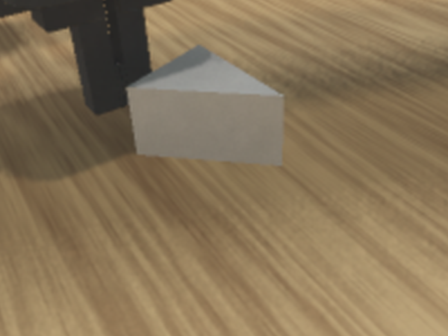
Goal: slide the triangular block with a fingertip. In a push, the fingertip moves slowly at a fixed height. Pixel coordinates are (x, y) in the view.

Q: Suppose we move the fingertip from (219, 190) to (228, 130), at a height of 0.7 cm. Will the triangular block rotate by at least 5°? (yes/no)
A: yes
